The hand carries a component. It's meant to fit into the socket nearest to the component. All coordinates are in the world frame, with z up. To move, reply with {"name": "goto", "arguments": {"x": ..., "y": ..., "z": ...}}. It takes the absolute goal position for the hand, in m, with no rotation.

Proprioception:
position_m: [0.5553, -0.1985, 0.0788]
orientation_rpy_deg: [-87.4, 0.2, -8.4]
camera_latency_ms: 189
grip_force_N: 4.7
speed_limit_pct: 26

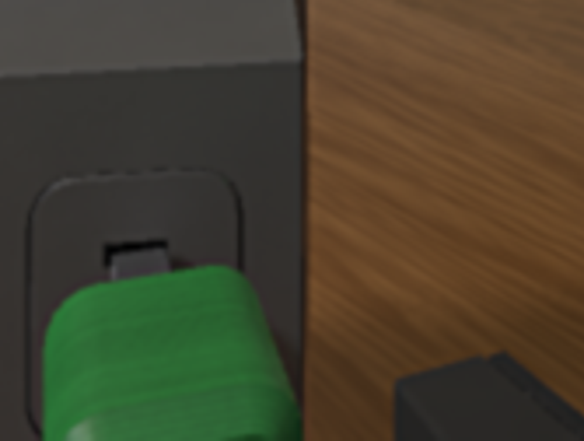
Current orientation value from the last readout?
[-87.4, 0.2, -8.4]
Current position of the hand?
[0.5553, -0.1985, 0.0788]
